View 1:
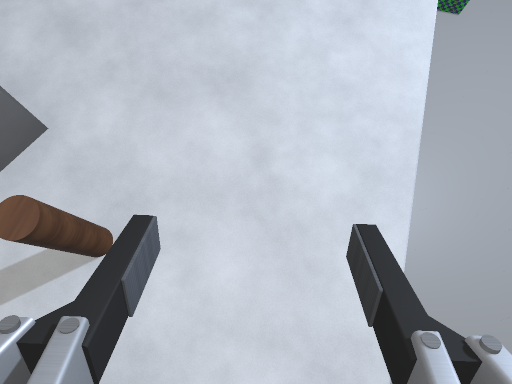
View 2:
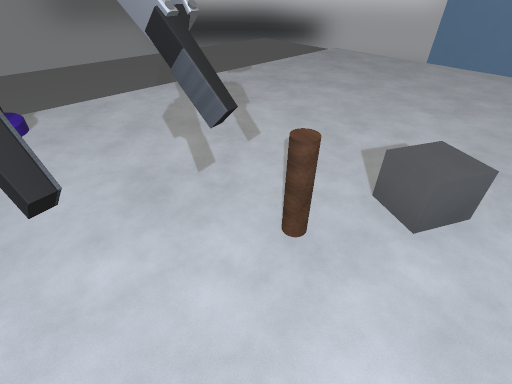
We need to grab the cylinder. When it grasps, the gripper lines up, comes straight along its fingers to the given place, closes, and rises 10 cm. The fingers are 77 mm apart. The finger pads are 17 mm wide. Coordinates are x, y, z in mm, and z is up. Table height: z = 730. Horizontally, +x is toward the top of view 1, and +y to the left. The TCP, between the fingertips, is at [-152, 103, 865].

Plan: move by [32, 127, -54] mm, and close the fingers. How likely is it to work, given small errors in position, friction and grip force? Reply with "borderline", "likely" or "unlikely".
likely

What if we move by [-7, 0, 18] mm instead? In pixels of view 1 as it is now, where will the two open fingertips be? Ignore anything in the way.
[143, 245] and [365, 254]

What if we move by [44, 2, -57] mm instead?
[186, 174] and [314, 179]

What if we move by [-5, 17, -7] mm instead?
[121, 246] and [304, 254]

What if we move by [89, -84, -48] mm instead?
[329, 101] and [454, 106]
